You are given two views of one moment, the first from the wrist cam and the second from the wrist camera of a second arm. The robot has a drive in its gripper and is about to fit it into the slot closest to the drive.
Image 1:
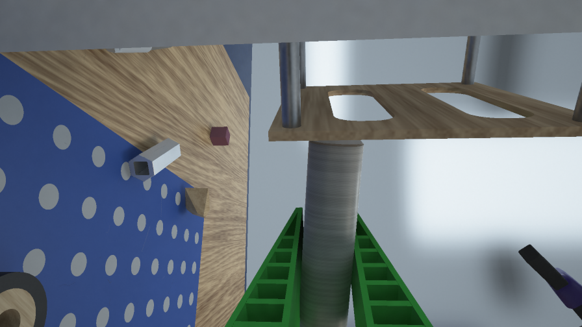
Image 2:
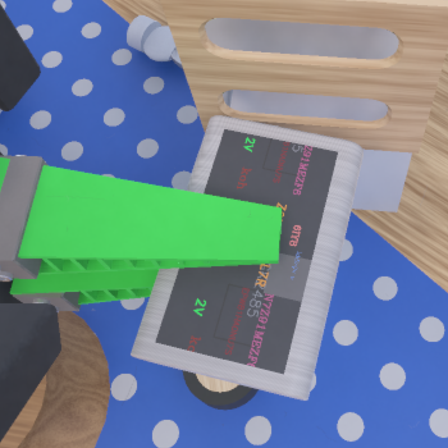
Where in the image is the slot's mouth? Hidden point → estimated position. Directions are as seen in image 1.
(355, 108)
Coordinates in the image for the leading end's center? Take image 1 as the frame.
(333, 131)
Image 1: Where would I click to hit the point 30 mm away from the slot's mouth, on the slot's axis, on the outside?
(352, 187)
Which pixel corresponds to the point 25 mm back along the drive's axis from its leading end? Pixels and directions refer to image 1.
(328, 201)
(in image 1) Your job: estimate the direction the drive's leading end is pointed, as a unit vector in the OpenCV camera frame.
[0.05, -0.97, -0.22]
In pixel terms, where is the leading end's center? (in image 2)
(286, 136)
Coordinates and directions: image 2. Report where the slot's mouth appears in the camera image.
(304, 110)
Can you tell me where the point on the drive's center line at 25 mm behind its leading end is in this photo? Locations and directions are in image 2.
(267, 203)
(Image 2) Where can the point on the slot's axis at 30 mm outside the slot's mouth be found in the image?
(295, 190)
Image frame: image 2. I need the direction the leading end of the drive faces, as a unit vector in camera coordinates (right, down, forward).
[0.23, -0.89, 0.39]
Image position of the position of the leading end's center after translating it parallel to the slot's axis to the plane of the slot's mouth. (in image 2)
(288, 120)
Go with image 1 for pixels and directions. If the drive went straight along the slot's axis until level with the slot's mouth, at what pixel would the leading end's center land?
(333, 112)
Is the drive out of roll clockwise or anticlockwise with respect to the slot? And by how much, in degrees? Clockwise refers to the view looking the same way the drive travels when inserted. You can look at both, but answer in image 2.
1.2° anticlockwise
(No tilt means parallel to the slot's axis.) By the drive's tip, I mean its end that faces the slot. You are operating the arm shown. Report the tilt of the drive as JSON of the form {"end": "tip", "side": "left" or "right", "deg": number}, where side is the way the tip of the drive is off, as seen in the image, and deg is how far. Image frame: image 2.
{"end": "tip", "side": "right", "deg": 7.9}
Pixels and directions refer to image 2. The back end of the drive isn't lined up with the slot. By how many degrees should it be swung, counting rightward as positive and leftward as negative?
+7.9°
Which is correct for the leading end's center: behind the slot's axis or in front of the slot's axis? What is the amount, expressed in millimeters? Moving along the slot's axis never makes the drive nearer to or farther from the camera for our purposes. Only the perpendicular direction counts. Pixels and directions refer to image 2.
8.3 mm behind
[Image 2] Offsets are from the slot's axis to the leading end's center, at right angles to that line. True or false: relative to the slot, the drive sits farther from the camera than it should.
True
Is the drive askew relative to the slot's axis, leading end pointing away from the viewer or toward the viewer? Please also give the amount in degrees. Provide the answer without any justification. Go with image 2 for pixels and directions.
4.9° toward
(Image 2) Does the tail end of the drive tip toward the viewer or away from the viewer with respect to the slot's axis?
away
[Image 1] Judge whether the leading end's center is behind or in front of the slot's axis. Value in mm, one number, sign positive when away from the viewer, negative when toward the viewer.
-6.5
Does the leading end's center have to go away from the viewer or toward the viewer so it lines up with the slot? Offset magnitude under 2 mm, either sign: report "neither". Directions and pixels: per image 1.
away
